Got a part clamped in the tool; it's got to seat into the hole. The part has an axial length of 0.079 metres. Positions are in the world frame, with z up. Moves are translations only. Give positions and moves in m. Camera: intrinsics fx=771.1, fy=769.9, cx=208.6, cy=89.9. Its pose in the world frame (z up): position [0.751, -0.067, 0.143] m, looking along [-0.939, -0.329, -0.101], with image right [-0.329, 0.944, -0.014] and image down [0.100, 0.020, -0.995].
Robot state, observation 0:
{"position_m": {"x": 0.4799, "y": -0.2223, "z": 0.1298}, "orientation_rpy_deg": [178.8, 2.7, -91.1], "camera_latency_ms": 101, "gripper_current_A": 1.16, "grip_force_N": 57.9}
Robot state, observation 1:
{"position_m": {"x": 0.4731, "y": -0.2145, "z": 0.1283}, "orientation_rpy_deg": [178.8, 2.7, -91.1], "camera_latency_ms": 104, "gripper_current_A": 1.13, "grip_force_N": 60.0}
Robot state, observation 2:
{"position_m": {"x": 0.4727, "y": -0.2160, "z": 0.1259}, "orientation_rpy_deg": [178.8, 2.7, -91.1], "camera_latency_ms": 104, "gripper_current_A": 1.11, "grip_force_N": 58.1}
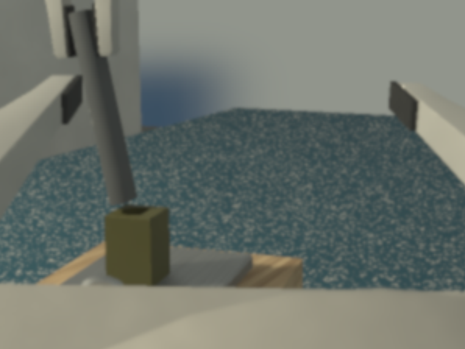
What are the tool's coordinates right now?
{"x": 0.4727, "y": -0.2160, "z": 0.1259}
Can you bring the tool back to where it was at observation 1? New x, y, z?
{"x": 0.4731, "y": -0.2145, "z": 0.1283}
